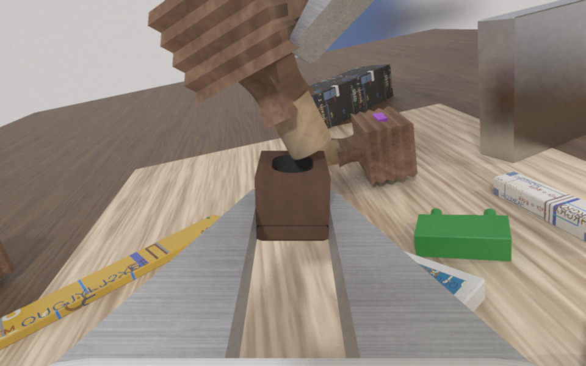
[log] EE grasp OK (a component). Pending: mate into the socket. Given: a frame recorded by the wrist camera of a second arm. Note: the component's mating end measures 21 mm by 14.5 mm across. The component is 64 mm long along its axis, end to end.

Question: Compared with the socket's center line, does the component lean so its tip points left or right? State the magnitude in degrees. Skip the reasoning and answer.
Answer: 28 deg right

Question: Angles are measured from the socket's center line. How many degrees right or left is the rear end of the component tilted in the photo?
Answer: 28° left.

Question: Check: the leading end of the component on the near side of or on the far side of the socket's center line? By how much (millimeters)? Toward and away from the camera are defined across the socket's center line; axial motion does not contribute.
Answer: 6.8 mm to the far side

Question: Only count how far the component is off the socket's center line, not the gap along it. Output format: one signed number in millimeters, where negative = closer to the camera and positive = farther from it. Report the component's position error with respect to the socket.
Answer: 6.8

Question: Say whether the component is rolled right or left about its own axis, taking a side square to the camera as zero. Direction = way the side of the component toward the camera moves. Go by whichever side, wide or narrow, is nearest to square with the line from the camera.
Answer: left

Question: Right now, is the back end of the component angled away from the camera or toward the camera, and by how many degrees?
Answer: Away from the camera, 2 degrees

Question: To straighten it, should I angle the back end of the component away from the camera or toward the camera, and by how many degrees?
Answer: Toward the camera, 2 degrees

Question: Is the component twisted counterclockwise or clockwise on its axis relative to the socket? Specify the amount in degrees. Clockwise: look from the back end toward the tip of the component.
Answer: 17 deg clockwise

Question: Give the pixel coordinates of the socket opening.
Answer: [292, 163]

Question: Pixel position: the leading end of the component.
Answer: [312, 147]

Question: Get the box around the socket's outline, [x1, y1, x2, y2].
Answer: [271, 154, 313, 172]

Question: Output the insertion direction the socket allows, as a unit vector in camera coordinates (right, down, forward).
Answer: [0.00, 0.94, 0.34]

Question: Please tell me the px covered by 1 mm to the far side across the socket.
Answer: 0.9

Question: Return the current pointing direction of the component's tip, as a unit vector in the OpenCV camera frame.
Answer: [0.47, 0.84, 0.26]

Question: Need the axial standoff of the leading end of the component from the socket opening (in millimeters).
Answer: 4.1

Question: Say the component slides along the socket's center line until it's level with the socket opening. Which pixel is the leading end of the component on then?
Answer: [311, 157]
